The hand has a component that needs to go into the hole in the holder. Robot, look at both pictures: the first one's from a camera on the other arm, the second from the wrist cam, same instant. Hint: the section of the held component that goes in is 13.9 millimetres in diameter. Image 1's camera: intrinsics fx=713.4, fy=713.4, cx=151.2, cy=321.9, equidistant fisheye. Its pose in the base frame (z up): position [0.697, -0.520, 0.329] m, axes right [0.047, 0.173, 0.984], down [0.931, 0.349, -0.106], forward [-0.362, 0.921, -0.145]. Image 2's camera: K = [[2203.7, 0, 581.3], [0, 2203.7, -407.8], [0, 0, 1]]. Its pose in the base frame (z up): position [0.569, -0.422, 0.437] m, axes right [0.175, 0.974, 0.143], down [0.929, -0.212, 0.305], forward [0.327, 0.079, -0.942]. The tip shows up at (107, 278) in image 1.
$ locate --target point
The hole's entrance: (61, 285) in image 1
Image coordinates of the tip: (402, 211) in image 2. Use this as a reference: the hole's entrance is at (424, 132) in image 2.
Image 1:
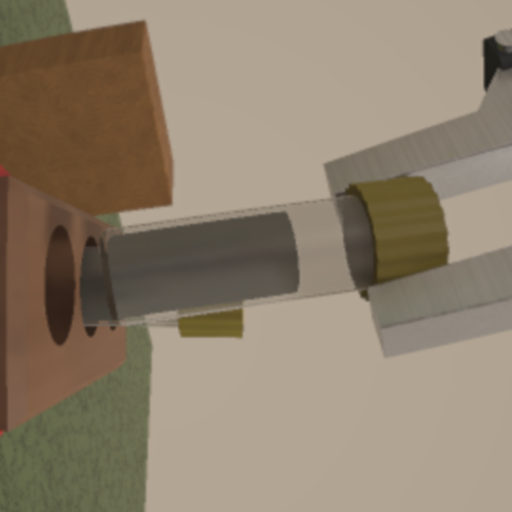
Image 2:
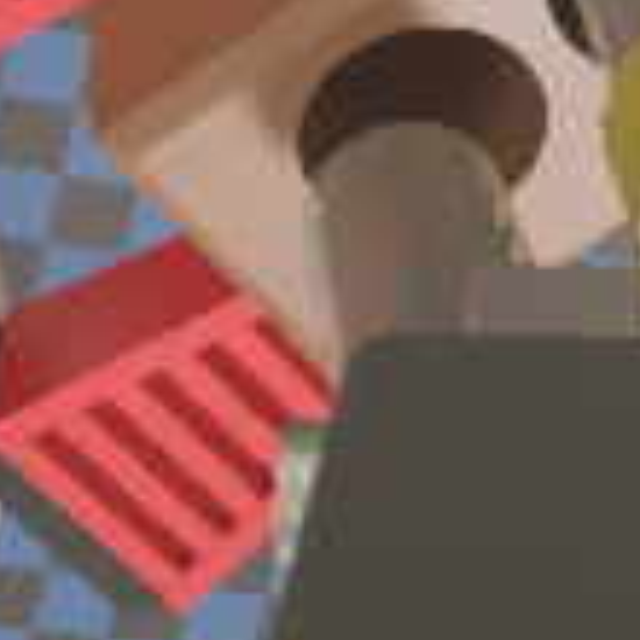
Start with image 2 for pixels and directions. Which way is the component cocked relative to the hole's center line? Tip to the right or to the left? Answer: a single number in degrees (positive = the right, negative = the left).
-2
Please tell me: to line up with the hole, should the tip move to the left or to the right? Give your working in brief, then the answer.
Tip at (402, 211), hole at (424, 132)
Gap along the axis ≈ 7.4 mm
Pushed straight in, it lands at (387, 143)
Its miss has a component of 38.1 px to the left
Scale that way ≈ 14.37 px/mm
Offset = 38.1 / 14.37 = 2.7 mm
So: right
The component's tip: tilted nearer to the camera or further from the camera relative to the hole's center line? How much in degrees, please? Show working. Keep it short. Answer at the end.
If it were straight, the component would be seen about 40° from end-on
It's seen about 29° from end-on
Its tail end leans 40 - 29 = 11° nearer to the camera, so its tip points further from the camera
So: further, 11°
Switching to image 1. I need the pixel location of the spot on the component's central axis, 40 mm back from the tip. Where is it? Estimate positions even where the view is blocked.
(380, 239)
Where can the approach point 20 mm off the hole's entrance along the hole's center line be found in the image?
(197, 286)
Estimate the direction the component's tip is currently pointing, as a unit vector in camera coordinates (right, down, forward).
[-0.99, 0.15, 0.03]
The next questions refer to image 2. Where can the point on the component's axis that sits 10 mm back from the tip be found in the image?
(425, 286)
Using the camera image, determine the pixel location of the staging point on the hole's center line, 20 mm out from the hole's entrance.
(472, 328)
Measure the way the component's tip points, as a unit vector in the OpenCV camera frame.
[-0.22, -0.21, 0.95]
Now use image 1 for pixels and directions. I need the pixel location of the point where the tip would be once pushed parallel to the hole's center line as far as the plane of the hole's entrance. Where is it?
(56, 278)
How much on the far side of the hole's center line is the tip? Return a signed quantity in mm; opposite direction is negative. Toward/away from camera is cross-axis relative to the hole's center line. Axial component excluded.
-2.5
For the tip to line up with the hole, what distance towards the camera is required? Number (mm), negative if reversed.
-2.5
